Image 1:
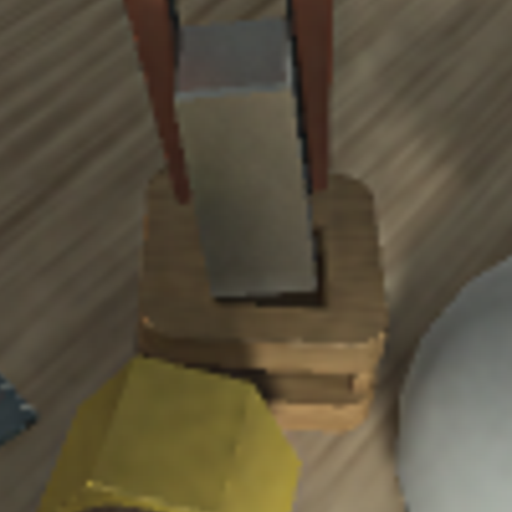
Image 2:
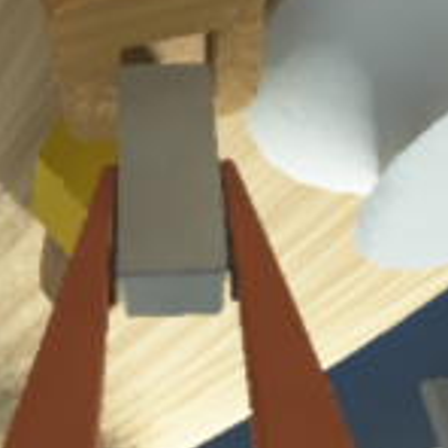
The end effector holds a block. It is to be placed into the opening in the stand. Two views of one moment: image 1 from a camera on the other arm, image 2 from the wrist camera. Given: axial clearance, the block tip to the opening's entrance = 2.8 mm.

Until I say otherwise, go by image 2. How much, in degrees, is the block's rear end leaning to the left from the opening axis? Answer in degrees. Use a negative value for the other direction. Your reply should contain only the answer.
11

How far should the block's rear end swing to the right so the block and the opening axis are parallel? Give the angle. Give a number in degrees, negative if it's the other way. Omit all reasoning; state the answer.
11

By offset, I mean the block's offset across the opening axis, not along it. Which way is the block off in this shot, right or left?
It's off to the left.

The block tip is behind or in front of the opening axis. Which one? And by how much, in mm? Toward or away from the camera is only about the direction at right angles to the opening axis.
1 mm behind
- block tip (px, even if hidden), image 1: x=263, y=258
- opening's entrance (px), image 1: x=270, y=262
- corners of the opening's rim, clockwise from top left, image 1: x=218, y=221, x=320, y=227, x=325, y=305, x=217, y=299
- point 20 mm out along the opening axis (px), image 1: x=280, y=186
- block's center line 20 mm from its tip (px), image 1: x=251, y=181
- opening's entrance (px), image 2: x=169, y=74
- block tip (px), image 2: x=165, y=90
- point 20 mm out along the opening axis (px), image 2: x=191, y=145
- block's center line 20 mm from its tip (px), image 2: x=168, y=165
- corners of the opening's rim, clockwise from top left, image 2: x=121, y=51, x=213, y=33, x=212, y=95, x=128, y=112
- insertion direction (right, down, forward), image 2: [-0.16, -0.76, 0.64]
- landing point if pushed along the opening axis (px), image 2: x=162, y=80
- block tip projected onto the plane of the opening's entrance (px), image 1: x=262, y=268

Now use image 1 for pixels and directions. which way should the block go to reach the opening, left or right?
right

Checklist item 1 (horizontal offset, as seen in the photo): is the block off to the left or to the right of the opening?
Left
